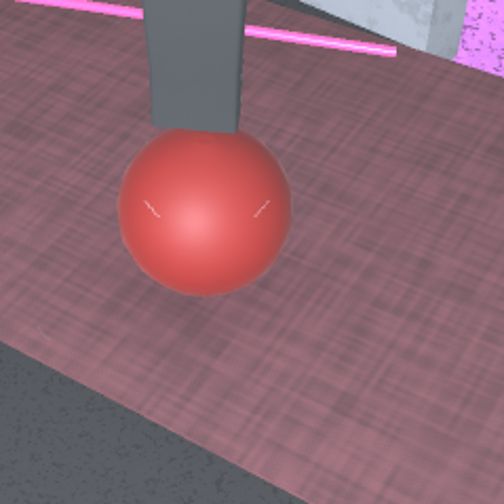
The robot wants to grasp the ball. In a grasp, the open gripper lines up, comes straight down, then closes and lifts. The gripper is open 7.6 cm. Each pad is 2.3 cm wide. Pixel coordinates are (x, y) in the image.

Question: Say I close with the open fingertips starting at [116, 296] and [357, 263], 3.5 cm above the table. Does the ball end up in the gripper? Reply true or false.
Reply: false
